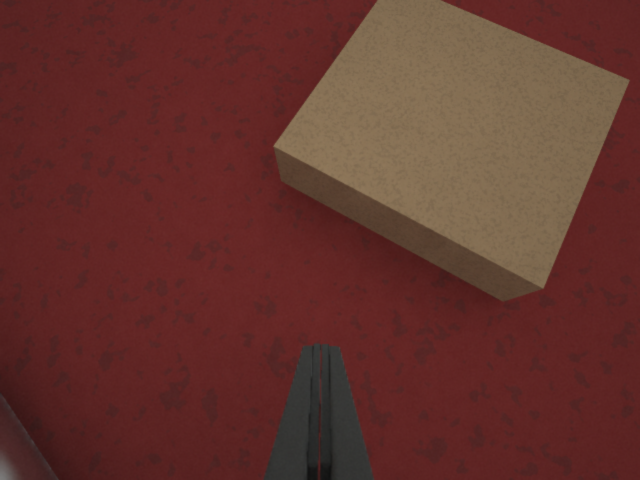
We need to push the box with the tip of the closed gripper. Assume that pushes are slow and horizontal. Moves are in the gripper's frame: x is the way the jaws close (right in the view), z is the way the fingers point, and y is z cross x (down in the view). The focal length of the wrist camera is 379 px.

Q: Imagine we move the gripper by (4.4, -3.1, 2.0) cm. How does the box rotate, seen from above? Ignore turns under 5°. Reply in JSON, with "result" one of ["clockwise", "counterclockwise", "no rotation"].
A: {"result": "counterclockwise"}
